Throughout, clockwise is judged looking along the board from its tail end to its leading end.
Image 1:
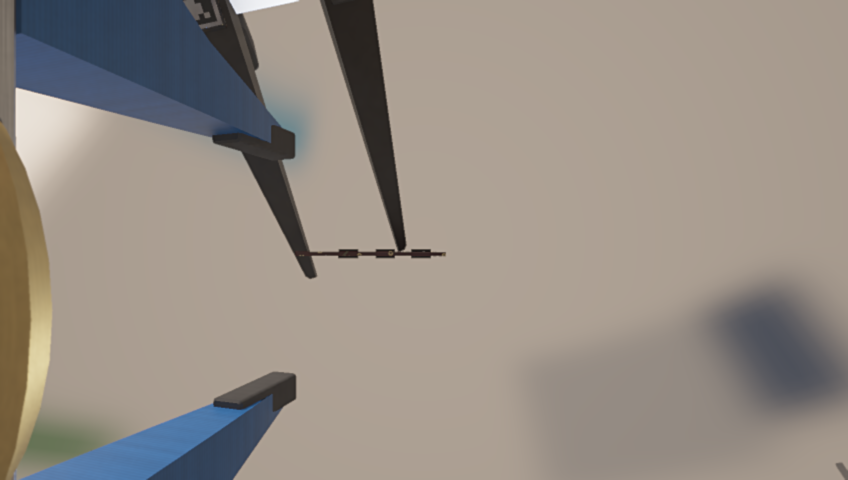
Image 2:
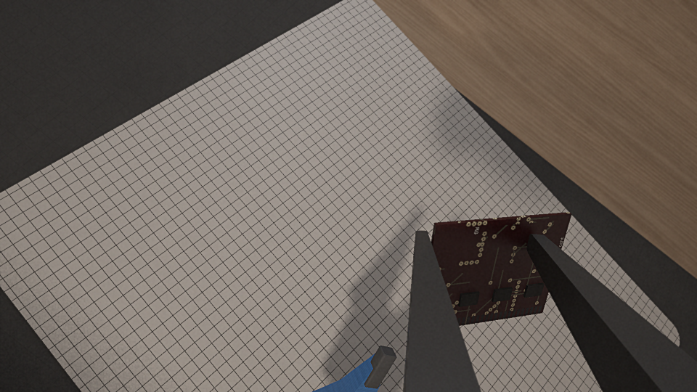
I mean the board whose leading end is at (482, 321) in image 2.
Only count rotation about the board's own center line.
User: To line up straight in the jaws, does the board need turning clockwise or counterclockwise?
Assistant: Clockwise
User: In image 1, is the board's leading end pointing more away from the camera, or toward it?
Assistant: Toward
